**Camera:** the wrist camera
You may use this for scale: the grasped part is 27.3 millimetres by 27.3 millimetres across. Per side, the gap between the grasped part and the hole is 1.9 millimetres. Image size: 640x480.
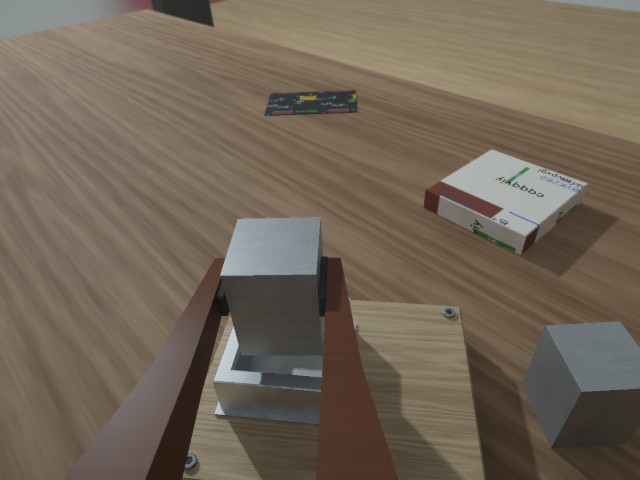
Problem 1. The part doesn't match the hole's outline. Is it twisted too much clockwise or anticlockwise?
anticlockwise
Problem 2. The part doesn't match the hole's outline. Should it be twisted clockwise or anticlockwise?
clockwise
